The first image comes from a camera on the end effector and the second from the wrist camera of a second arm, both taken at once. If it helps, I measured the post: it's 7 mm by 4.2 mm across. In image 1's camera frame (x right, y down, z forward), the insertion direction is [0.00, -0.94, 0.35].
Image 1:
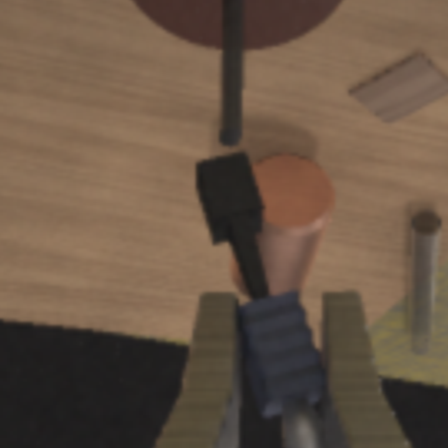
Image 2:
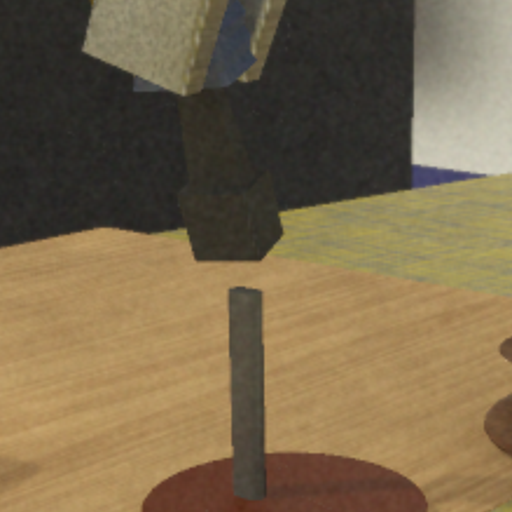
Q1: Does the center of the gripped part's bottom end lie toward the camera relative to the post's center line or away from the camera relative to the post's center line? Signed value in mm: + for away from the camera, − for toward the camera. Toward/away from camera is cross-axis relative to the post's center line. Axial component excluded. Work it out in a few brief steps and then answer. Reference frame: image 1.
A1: Image 1: leading end at [220, 171], post at [231, 137]
Image 2: leading end at [239, 248], post at [245, 290]
Let g be the gap along the axis, d the offset away from image 1's camera, and s the offset to the right in image 1
s ≈ -2.1 mm
In image 1 it looks 7.1 mm out along the axis: 0.82 g + 0.58 d = 7.1
In image 2 it looks -0.8 mm across the axis (right is positive): -0.88 d - 0.47 s = -0.8
Solving: g = 7.2 mm, d = 2.0 mm
So: +2.0

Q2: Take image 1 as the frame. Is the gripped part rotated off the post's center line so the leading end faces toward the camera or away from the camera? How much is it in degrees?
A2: 5° toward

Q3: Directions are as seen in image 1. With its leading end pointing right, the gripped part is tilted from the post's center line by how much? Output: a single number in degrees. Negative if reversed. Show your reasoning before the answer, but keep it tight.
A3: Leading end at [220, 171]
50 mm back along its center line: [290, 389]
If it were straight, that would be at [215, 394]
The difference has a component of 75.3 px right
At about 5.1 px/mm, that's 75.3 / 5.1 = 14.8 mm
Its rear end leans asin(14.8 / 50) = 17° that way, so its leading end points left
So: -17

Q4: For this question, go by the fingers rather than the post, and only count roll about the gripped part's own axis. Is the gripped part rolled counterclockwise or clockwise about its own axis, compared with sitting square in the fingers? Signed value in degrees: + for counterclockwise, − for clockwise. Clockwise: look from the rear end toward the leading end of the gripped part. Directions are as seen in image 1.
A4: -5

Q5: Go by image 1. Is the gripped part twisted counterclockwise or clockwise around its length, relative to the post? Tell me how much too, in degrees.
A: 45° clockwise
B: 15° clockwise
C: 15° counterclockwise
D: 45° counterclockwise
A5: C

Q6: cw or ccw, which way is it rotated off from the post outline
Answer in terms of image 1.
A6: ccw
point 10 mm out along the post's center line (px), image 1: [230, 177]
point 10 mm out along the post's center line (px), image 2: [243, 236]
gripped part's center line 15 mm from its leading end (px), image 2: [220, 172]
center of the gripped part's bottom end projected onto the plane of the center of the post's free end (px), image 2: [240, 287]
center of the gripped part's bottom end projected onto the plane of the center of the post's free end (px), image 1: [221, 142]
